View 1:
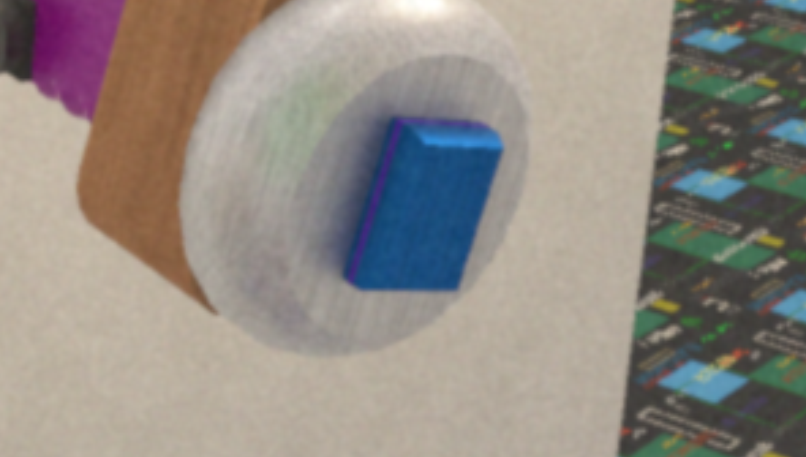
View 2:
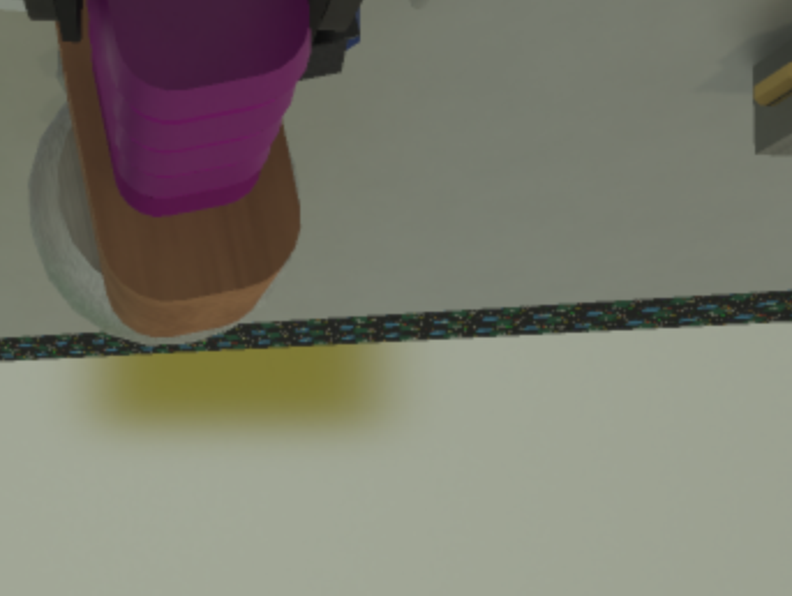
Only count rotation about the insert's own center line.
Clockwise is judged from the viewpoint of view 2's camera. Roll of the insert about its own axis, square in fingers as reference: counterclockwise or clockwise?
Counterclockwise
